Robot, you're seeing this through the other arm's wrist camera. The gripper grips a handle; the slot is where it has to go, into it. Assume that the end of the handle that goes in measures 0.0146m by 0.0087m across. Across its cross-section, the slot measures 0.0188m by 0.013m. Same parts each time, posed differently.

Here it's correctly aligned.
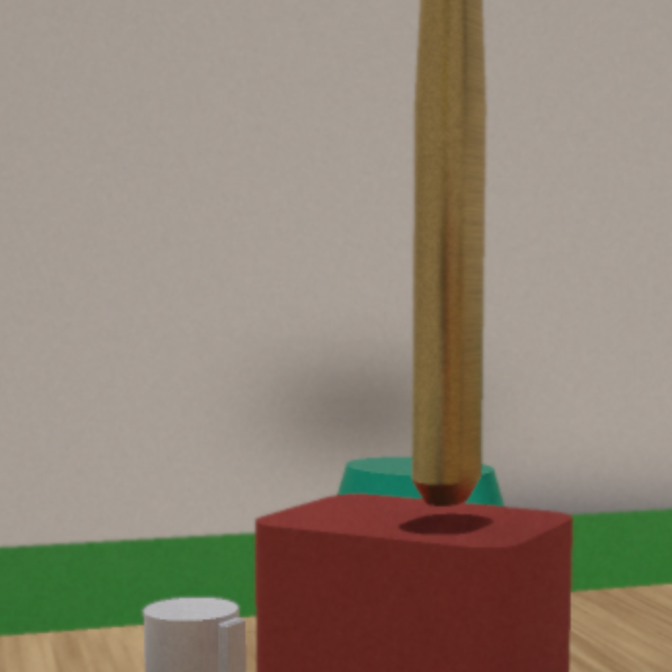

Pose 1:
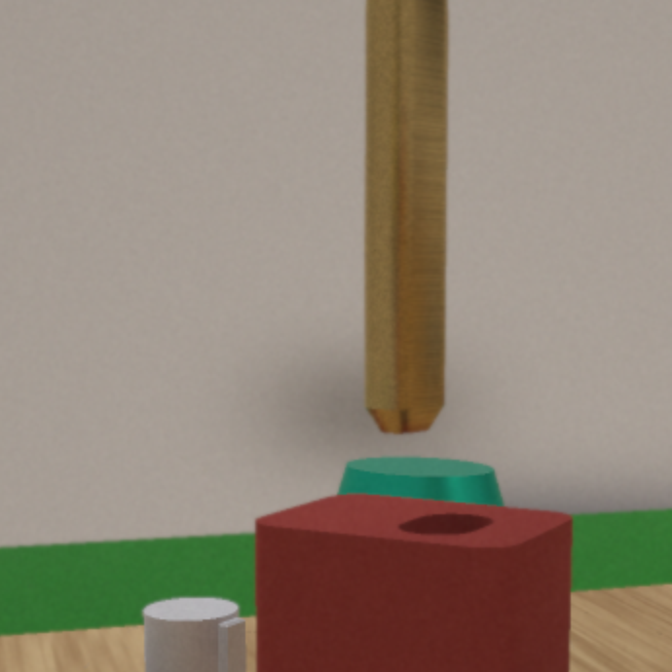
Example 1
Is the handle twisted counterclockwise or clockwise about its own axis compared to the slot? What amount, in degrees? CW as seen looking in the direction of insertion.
Clockwise, 13.1°
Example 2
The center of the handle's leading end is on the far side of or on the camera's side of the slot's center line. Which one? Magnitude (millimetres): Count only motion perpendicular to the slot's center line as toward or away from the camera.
Camera's side, 5.8 mm
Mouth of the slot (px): (446, 523)

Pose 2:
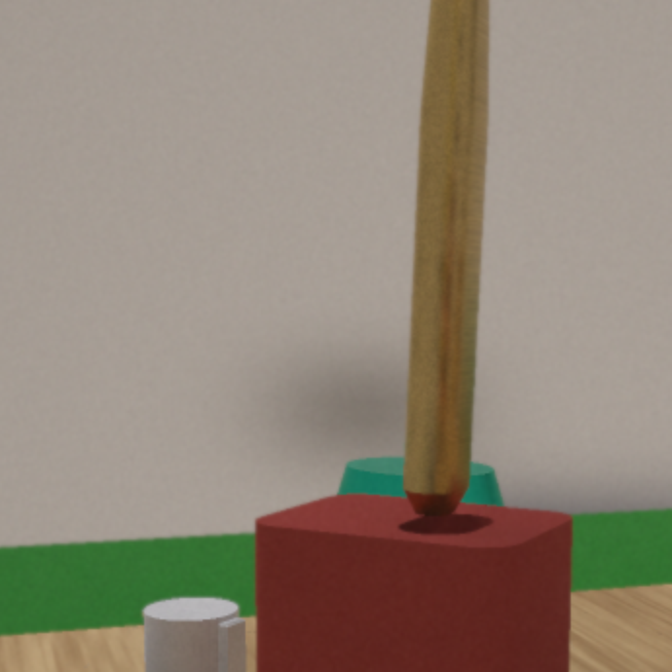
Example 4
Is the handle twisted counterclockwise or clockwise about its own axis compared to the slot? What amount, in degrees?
Counterclockwise, 6.3°
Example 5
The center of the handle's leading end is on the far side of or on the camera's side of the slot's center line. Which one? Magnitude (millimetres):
Camera's side, 1.8 mm
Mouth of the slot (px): (446, 523)

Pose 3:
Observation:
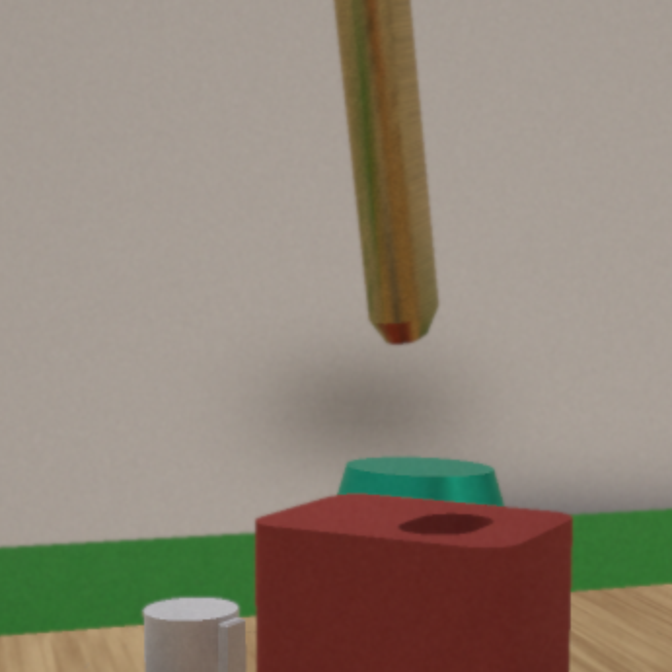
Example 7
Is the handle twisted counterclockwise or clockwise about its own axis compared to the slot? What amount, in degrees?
Counterclockwise, 3.9°
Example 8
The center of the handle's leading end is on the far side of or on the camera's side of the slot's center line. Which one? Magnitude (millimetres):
Camera's side, 4.0 mm
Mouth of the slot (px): (446, 523)

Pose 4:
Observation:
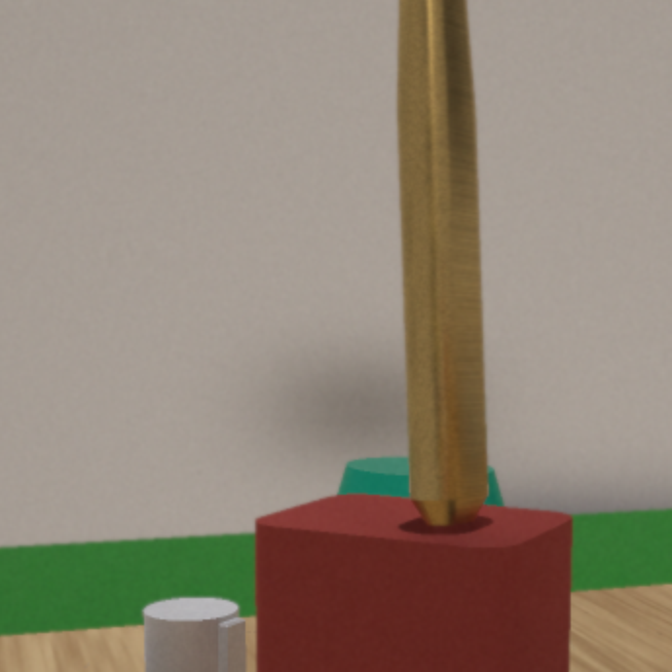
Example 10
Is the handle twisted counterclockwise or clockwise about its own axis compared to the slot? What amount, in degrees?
Clockwise, 9.0°
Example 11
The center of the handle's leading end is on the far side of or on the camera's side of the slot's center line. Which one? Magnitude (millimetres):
Camera's side, 11.7 mm
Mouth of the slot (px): (446, 523)

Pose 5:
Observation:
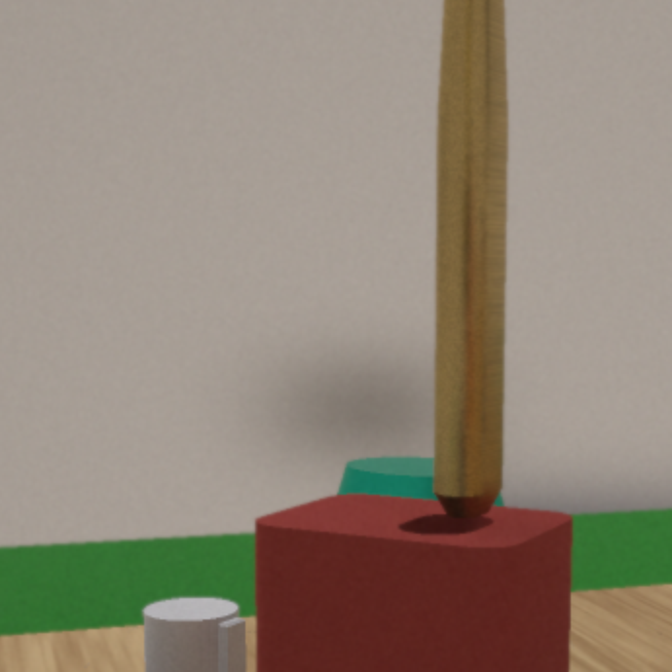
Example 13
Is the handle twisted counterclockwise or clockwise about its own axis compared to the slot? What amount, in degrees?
0.0°
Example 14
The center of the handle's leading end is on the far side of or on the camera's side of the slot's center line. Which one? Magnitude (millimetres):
Far side, 0.4 mm
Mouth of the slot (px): (446, 523)

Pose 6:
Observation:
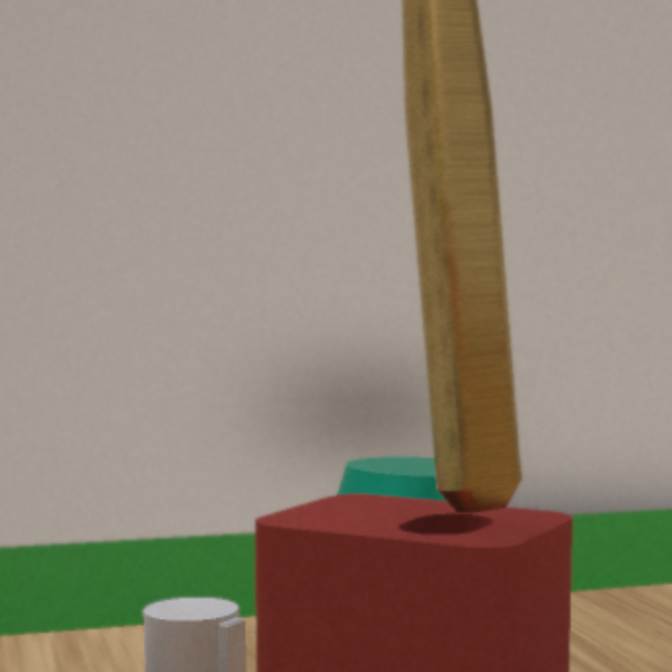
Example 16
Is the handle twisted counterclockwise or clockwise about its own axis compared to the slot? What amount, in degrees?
Clockwise, 31.7°
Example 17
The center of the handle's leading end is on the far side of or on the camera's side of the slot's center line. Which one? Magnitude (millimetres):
Camera's side, 2.9 mm
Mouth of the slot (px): (446, 523)

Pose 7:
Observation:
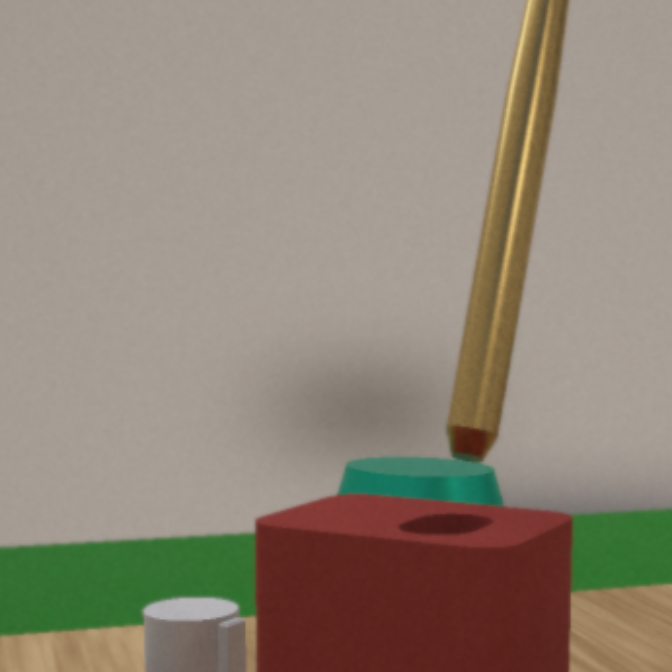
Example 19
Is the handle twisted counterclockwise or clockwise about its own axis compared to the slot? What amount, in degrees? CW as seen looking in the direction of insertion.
Counterclockwise, 24.4°
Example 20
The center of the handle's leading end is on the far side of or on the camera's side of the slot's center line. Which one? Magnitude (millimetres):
Far side, 7.7 mm
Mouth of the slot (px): (446, 523)
